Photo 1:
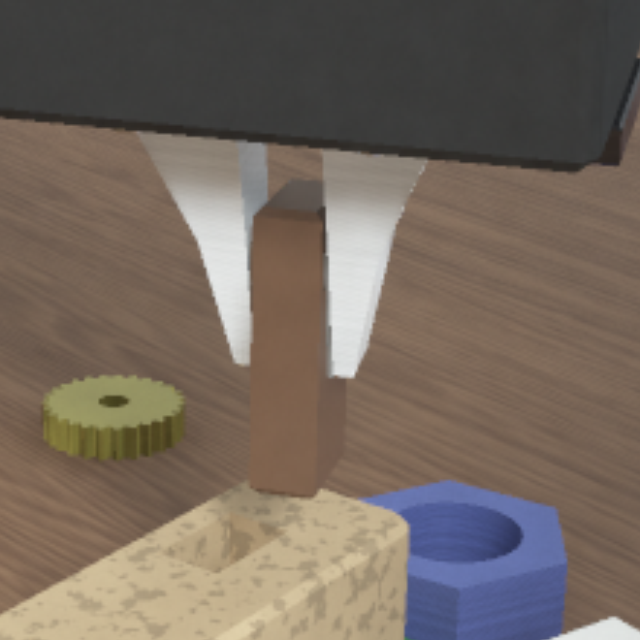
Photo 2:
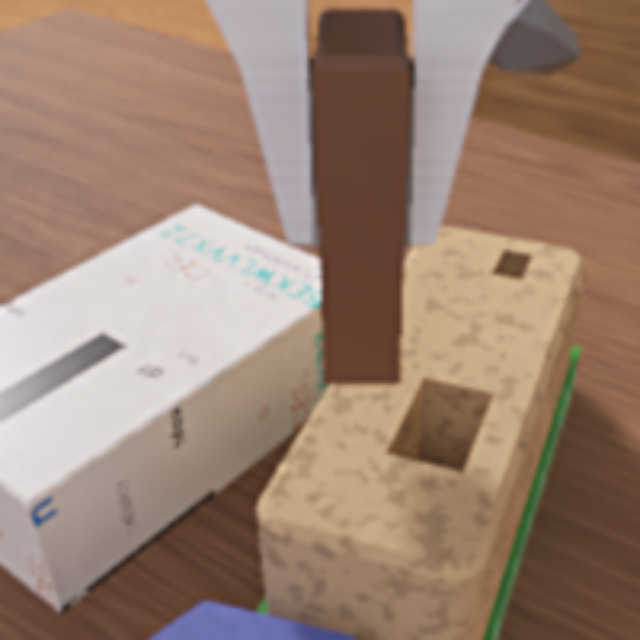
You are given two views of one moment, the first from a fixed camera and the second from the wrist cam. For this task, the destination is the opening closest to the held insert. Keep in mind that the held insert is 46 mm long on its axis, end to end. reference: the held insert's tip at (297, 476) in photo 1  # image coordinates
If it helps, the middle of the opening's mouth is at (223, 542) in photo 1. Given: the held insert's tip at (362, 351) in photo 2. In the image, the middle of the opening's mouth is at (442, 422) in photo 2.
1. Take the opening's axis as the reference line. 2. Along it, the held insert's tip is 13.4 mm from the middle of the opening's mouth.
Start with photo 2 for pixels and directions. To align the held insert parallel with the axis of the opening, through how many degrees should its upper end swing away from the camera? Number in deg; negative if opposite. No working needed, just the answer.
0
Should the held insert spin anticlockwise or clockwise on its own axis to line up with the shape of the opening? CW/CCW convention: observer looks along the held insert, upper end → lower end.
clockwise
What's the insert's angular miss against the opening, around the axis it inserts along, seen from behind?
20 degrees counterclockwise
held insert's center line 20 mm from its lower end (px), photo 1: (300, 357)
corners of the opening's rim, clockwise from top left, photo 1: (157, 552), (229, 512), (288, 531), (216, 573)
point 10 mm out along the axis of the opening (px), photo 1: (224, 485)
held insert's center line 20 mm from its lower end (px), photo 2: (361, 229)
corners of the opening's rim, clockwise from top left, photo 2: (423, 377), (495, 393), (463, 473), (384, 453)
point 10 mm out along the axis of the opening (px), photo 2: (445, 370)
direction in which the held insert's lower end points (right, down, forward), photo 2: [0.00, 0.77, 0.63]
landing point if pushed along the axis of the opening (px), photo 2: (362, 421)
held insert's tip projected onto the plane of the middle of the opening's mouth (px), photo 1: (295, 553)
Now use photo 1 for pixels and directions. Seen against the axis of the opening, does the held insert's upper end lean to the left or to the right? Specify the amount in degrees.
0°
